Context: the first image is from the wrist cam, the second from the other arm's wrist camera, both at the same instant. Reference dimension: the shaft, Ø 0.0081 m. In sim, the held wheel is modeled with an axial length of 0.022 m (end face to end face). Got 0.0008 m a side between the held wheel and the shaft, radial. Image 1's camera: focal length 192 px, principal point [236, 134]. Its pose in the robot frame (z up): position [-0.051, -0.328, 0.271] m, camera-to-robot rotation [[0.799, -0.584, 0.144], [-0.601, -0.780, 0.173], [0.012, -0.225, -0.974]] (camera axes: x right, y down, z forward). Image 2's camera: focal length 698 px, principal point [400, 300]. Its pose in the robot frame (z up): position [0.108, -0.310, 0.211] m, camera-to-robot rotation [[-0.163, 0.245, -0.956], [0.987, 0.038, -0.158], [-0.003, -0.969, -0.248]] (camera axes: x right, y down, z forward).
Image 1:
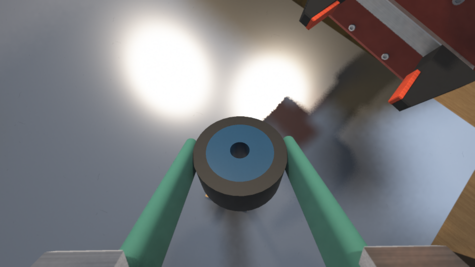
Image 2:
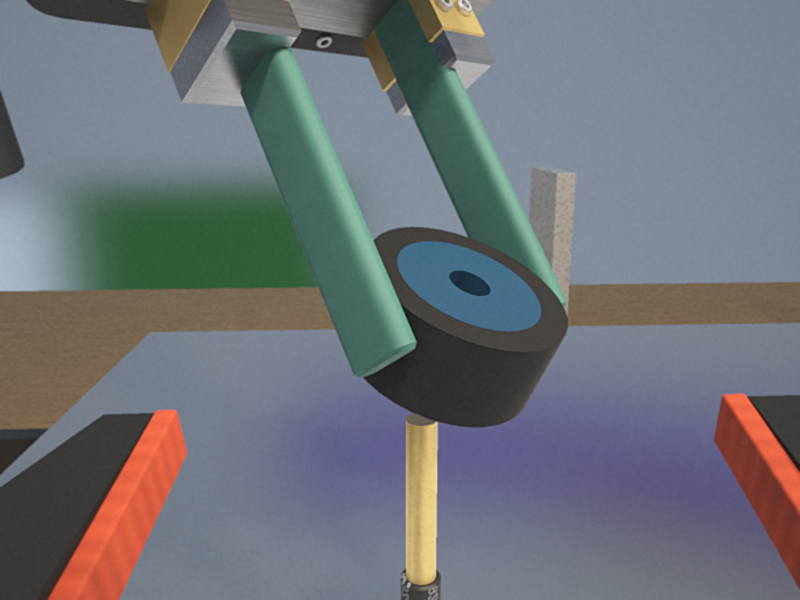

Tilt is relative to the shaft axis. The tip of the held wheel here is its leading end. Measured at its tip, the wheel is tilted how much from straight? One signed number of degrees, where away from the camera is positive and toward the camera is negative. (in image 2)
+17°
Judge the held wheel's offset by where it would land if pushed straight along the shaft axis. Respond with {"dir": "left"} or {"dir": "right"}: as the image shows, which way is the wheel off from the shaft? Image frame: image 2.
{"dir": "right"}
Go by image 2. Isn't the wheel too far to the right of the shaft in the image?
Yes
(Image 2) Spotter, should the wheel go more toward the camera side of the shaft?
No
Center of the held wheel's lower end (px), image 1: [240, 170]
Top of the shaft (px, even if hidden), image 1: [232, 185]
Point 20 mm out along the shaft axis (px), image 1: [232, 186]
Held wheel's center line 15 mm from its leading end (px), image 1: [239, 157]
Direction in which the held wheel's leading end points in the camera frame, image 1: [0.03, 0.62, 0.78]
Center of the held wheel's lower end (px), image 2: [435, 357]
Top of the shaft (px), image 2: [421, 419]
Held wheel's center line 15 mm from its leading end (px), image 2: [458, 306]
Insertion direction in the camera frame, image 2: [0.00, 0.97, 0.25]
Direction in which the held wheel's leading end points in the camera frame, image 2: [-0.33, 0.80, 0.50]
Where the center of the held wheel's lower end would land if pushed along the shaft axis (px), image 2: [434, 435]
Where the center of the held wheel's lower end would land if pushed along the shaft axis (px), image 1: [239, 171]
